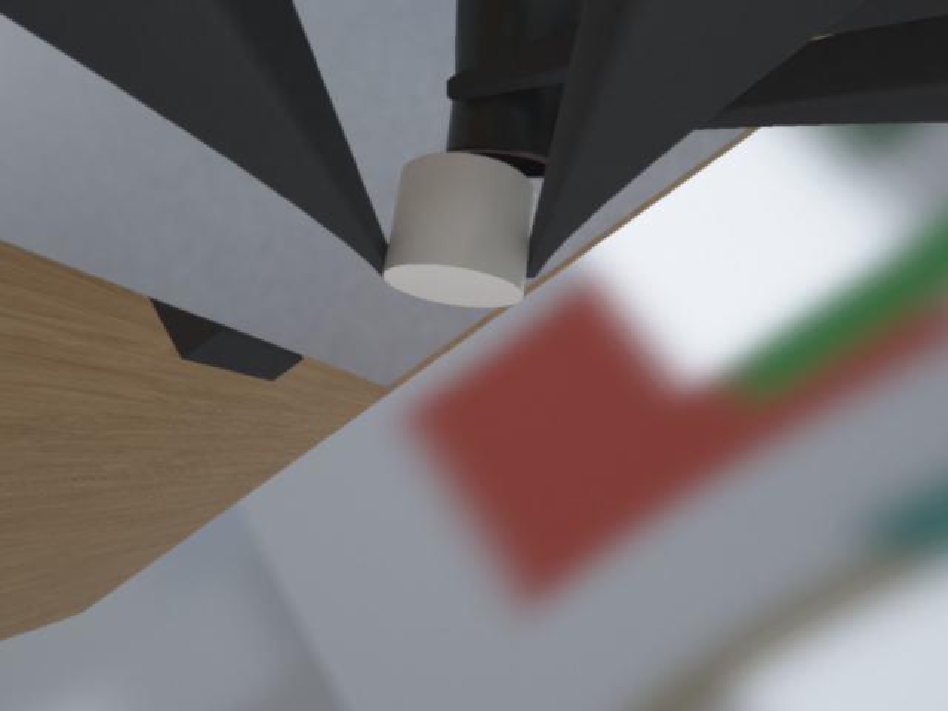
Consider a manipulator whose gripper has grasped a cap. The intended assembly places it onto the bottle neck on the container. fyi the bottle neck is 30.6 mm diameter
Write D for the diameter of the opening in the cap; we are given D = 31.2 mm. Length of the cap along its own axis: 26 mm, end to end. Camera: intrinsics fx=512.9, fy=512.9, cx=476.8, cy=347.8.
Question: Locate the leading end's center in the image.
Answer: (468, 188)

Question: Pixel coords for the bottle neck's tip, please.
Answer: (504, 165)

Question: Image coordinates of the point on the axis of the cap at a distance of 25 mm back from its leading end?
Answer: (454, 283)

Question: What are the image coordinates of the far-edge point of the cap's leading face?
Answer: (466, 216)

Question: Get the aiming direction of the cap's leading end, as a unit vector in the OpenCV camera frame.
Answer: [0.13, -0.98, 0.16]

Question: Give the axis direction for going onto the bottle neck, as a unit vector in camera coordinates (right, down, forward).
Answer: [0.14, -0.98, -0.14]

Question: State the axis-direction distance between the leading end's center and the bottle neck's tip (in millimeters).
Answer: 7.4 mm

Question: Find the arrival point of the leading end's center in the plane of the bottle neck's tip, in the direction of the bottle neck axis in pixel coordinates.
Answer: (472, 157)

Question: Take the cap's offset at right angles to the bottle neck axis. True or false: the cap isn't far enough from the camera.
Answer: True

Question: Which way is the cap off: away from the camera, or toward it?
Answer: toward

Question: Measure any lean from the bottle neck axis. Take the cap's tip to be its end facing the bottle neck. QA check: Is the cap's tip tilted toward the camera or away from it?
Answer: The tip is tilted 17° away from the camera.

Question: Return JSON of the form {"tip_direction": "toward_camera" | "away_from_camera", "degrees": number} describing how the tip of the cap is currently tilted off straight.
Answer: {"tip_direction": "away_from_camera", "degrees": 17}

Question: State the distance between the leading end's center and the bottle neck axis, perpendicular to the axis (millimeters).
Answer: 8.8 mm
